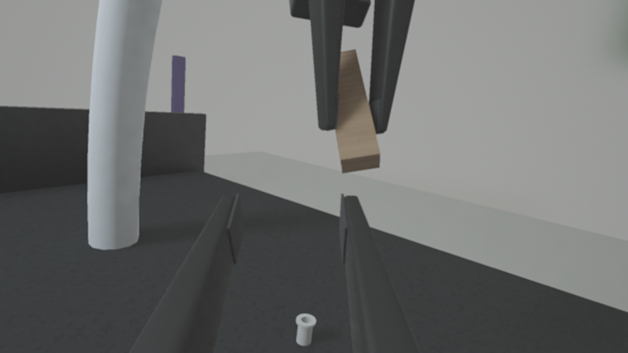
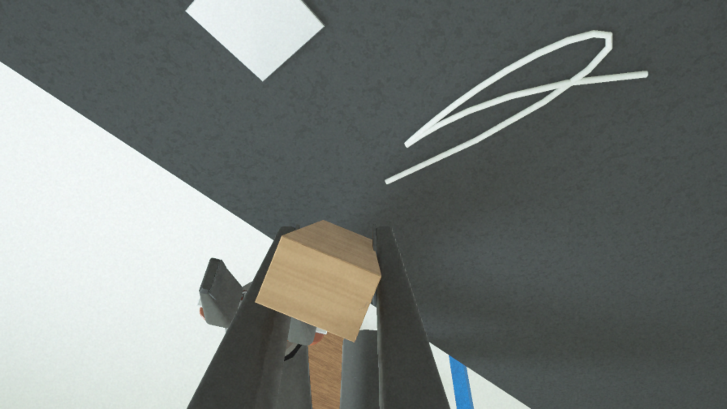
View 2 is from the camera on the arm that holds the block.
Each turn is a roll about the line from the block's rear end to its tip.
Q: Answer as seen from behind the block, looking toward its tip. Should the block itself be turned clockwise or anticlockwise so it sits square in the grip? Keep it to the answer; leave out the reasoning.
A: Anticlockwise
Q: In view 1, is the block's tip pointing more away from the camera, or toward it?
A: Toward
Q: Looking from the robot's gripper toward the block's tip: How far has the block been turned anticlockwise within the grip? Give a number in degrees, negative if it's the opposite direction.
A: -22.1
